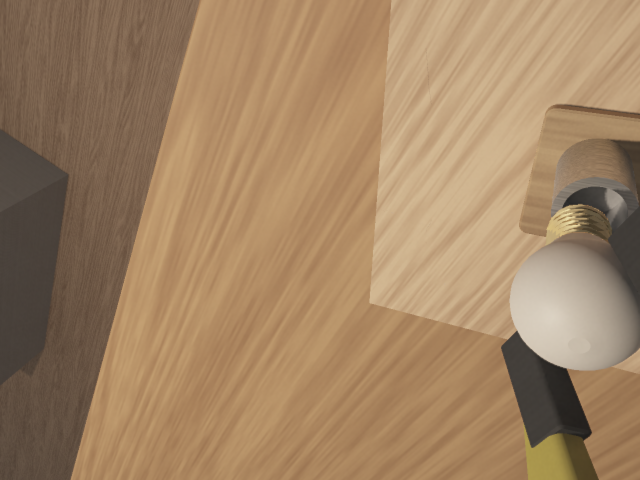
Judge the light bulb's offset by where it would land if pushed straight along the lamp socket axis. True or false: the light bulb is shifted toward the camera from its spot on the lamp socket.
True
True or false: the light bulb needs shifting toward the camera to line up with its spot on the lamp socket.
False
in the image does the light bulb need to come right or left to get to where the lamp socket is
right
